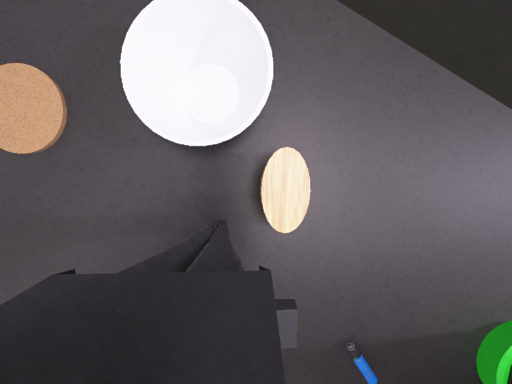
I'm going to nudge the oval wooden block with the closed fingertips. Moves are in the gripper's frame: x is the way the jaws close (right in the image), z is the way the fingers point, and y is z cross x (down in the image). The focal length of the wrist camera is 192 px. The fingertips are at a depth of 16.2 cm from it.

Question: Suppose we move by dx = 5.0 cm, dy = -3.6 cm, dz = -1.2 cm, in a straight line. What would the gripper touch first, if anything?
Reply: Nothing
